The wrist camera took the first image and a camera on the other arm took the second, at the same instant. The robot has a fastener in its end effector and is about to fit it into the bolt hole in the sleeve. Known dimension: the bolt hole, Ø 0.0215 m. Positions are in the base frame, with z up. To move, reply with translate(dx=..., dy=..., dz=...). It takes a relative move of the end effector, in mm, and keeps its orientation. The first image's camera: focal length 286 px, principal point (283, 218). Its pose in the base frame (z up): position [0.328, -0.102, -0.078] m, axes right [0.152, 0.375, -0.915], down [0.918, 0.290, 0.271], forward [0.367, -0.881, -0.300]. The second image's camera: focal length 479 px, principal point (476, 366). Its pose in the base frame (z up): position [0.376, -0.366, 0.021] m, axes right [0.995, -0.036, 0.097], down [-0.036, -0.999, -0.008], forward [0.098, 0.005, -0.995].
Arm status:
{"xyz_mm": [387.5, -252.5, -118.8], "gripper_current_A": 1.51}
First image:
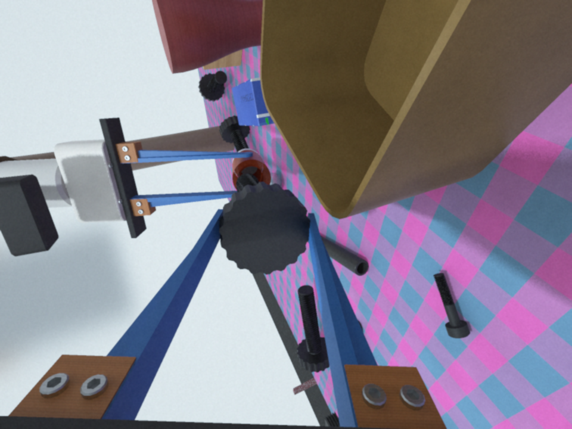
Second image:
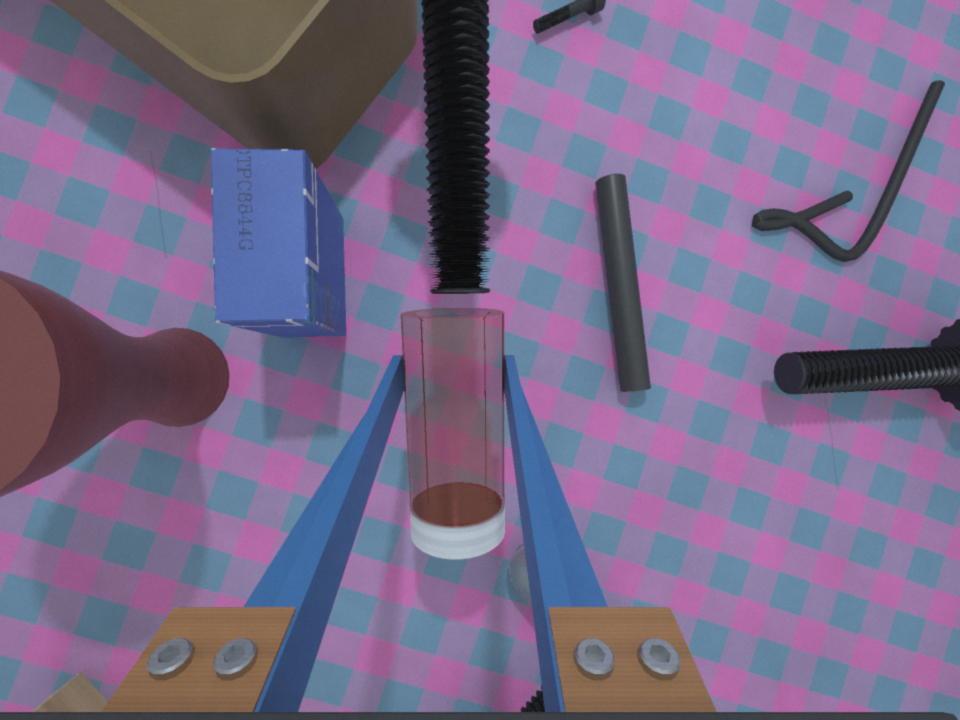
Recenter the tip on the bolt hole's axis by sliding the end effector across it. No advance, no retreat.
translate(dx=-2.3, dy=1.1, dz=-5.0)
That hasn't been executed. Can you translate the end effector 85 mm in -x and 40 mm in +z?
translate(dx=-85.0, dy=0.0, dz=40.0)
